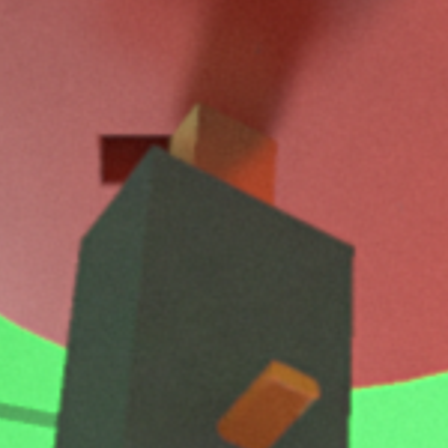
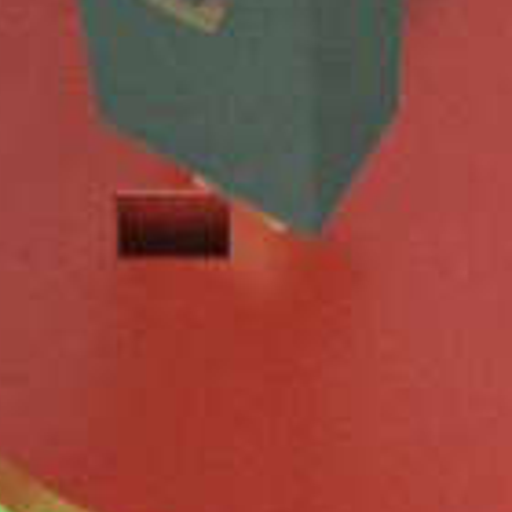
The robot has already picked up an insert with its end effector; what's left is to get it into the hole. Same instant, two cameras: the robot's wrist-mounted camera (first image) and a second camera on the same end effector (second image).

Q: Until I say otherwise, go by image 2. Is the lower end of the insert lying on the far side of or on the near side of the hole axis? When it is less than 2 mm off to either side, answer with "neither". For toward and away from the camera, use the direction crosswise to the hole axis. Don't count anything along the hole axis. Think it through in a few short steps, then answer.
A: Image 2: tip at [252, 188], hole at [173, 225]
Image 1: tip at [224, 136], hole at [152, 161]
Let g be the gap along the axis, d the offset away from image 2's camera, and s the offset to the right in image 2
s ≈ 6.2 mm
In image 2 it looks 2.8 mm out along the axis: 0.39 g + 0.92 d - 0.03 s = 2.8
In image 1 it looks -2.3 mm out along the axis: 0.64 g - 0.77 d - 0.03 s = -2.3
Solving: g = 0.4 mm, d = 3.1 mm
So: far side

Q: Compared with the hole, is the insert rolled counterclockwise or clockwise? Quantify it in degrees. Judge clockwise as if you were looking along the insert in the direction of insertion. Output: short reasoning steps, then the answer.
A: Across its tip, its midline runs from [209, 164] to [295, 211]
Matched to the hole, that would run from [202, 189] to [302, 187]
So it's rolled about 32° clockwise
So: 32° clockwise

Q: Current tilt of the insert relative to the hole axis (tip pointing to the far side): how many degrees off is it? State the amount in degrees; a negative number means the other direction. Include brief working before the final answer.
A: If it were straight, the insert would be seen about 24° from end-on
It's seen about 23° from end-on
Its back end leans 24 - 23 = 1° to the near side, so its tip points to the far side
So: 1

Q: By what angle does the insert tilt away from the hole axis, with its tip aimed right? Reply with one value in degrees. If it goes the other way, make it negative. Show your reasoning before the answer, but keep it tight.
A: Tip at [252, 188]
20 mm back along its center line: [244, 78]
If it were straight, that would be at [257, 77]
The difference has a component of 12.6 px left
At about 13.75 px/mm, that's 12.6 / 13.75 = 0.9 mm
Its back end leans asin(0.9 / 20) = 3° that way, so its tip points right
So: 3

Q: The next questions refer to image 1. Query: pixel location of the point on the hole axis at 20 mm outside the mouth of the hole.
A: [147, 320]

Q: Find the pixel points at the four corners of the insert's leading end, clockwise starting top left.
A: [198, 99], [277, 140], [250, 172], [172, 133]

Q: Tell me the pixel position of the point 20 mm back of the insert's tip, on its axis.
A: [212, 297]

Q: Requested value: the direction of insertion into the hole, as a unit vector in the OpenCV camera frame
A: [0.00, -0.73, 0.68]

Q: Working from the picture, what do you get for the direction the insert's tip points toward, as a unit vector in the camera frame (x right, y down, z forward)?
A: [0.05, -0.73, 0.68]

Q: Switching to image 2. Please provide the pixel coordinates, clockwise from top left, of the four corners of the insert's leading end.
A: [224, 142], [309, 189], [280, 234], [195, 186]

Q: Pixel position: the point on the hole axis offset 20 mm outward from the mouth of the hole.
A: [171, 117]

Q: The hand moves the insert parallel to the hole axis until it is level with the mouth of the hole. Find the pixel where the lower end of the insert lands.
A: [252, 189]

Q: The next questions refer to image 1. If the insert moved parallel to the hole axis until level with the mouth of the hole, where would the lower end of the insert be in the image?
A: [225, 134]

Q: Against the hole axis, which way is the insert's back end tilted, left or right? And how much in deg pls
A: 3° left
